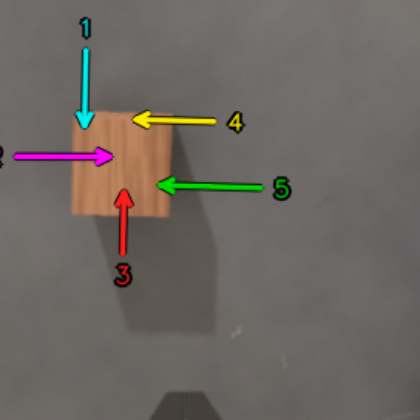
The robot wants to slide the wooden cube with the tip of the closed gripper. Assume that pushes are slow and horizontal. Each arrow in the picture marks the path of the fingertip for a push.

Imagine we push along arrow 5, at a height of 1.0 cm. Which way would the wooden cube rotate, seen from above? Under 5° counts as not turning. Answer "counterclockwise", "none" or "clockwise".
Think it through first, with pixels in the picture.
The push goes from [260, 187] to [160, 185].
In the picture, it goes mostly left.
The center of mass is at [125, 160].
The push's line passes below the center of mass.
Pushing left, below the center of mass, turns it clockwise.
Answer: clockwise
